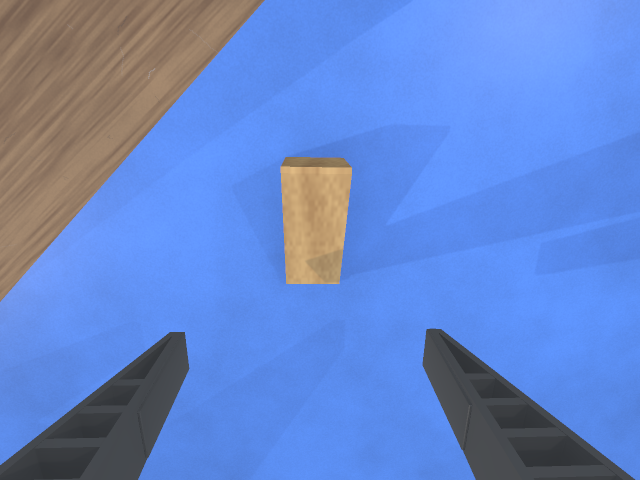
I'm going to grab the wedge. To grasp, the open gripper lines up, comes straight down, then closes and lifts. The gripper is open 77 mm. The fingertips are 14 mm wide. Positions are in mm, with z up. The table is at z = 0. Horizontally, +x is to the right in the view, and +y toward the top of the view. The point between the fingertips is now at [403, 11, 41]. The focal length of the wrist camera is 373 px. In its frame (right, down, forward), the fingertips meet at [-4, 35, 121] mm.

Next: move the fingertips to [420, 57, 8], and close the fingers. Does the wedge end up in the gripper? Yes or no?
Yes

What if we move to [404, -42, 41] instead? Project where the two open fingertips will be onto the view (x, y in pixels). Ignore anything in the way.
[208, 474] and [416, 469]

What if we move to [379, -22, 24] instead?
[150, 400] and [346, 396]

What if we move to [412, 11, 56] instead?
[204, 381] and [471, 376]

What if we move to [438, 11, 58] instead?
[296, 384] and [563, 379]
